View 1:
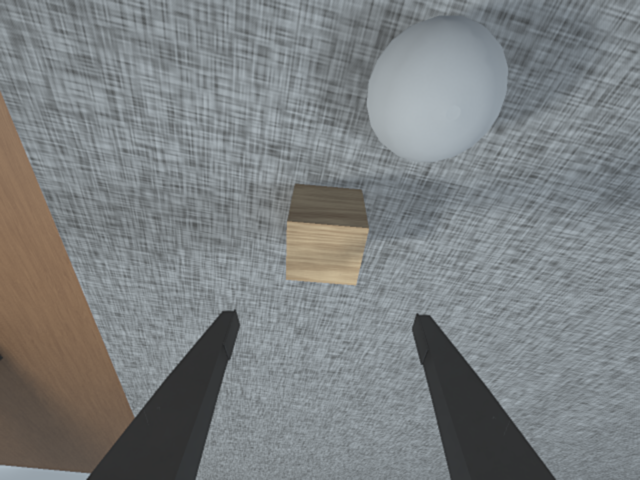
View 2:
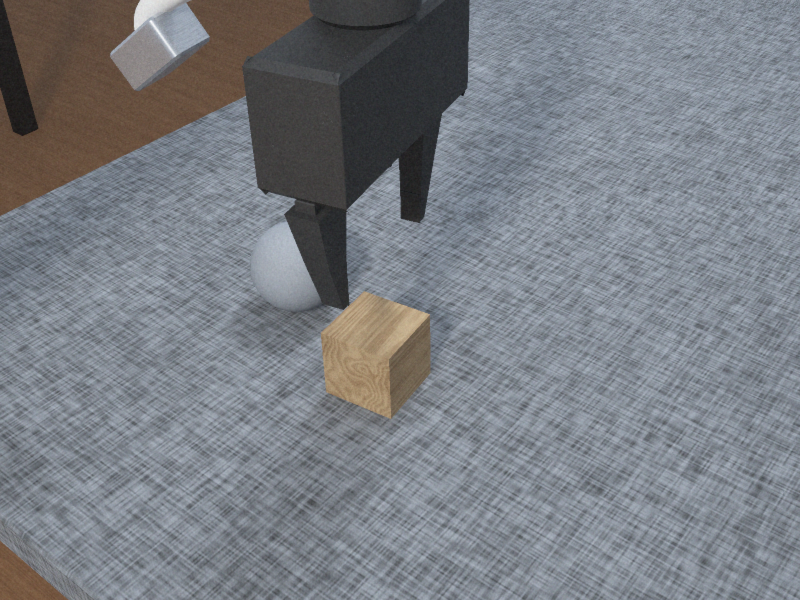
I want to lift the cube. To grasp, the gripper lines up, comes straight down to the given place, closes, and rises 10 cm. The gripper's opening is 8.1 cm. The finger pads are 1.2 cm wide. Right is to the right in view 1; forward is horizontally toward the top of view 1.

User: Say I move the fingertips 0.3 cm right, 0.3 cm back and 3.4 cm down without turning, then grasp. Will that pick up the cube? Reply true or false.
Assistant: false

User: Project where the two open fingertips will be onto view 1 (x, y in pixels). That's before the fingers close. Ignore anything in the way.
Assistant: (260, 271) and (405, 273)

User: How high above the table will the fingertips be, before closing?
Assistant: 5.3 cm
